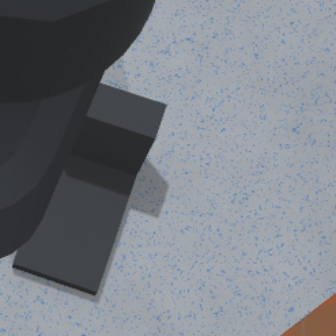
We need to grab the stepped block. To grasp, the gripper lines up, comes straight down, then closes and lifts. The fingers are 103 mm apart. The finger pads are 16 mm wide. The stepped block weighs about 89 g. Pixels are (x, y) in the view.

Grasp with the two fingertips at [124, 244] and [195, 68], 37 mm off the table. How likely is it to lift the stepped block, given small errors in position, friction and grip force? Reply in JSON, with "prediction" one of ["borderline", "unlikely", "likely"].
{"prediction": "borderline"}
